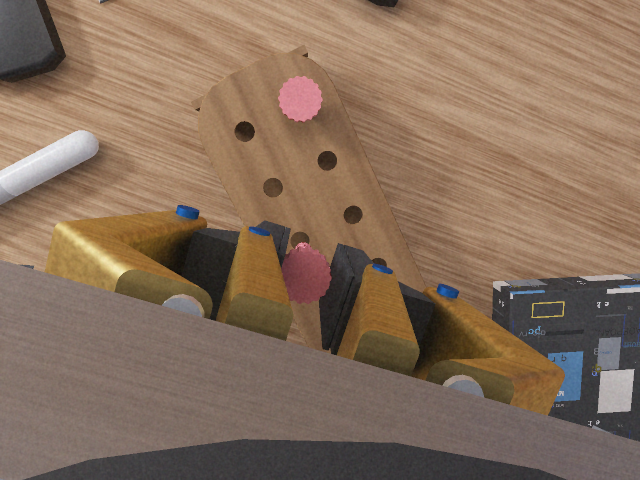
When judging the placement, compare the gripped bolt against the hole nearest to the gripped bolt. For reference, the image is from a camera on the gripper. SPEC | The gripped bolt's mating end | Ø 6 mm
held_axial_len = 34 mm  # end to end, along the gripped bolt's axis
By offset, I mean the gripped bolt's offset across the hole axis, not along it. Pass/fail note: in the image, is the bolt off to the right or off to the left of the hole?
Off to the right
